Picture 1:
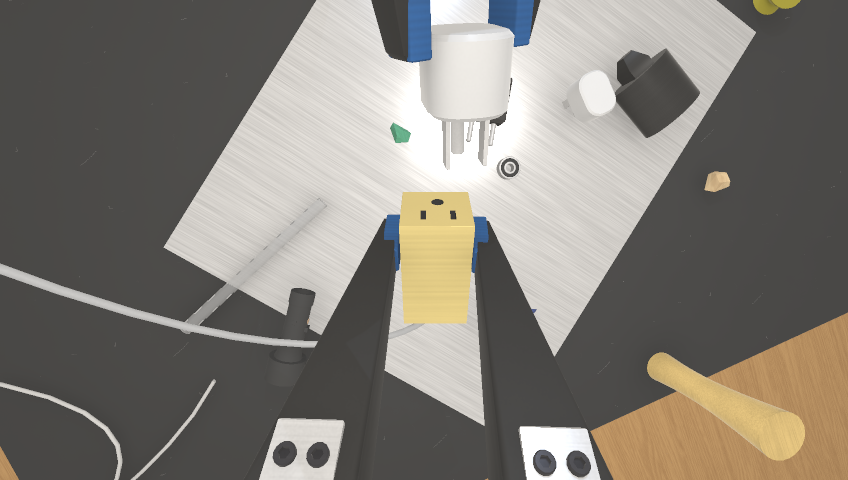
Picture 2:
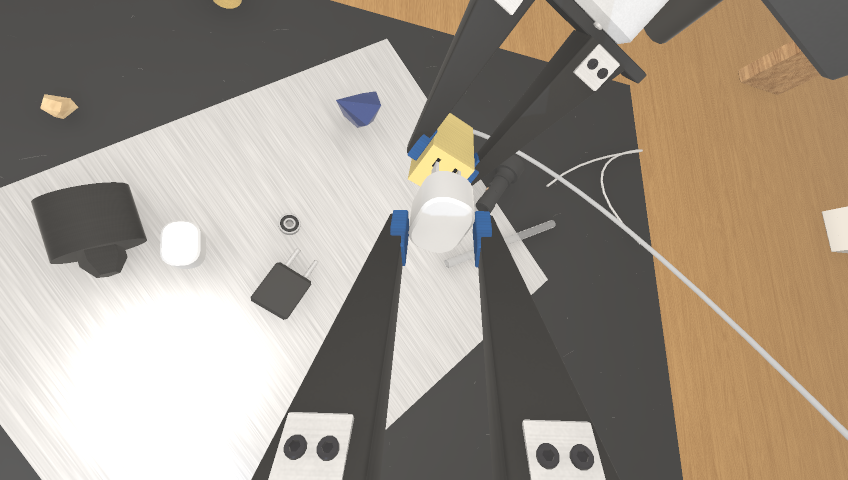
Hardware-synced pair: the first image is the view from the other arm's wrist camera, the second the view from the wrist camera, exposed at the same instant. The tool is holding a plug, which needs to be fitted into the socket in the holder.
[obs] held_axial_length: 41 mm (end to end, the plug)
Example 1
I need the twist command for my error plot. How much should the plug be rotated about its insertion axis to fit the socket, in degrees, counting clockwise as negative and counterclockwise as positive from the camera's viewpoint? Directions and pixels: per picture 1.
-9°
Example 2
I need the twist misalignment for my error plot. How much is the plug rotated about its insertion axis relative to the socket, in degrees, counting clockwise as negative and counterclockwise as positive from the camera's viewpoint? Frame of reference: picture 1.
9°
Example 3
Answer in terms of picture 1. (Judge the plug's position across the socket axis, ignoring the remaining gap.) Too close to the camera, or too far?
Too close.
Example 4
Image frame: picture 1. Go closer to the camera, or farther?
Farther.
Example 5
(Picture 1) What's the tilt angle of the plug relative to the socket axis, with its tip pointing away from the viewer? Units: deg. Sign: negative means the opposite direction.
0
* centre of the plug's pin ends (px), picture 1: [461, 158]
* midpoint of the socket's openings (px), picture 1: [437, 208]
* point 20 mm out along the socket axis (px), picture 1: [438, 165]
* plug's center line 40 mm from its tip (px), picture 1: [463, 30]
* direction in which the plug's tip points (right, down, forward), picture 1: [0.03, 0.82, 0.57]
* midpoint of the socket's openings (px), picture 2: [440, 173]
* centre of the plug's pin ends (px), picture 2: [441, 177]
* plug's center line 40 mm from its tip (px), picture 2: [440, 227]
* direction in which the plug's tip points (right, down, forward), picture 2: [0.03, -0.69, 0.72]
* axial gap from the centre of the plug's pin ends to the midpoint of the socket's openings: 29.2 mm
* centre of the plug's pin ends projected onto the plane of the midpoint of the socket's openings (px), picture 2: [444, 150]
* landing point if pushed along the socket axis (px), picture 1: [457, 227]
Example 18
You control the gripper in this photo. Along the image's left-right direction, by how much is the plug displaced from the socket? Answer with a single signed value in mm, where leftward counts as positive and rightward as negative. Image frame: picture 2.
-1.1 mm
